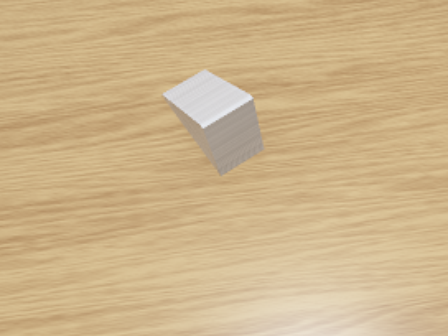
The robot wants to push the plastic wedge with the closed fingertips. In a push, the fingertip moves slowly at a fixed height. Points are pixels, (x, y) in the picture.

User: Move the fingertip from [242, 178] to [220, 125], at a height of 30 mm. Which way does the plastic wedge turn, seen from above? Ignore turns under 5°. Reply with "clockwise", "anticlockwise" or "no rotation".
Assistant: no rotation
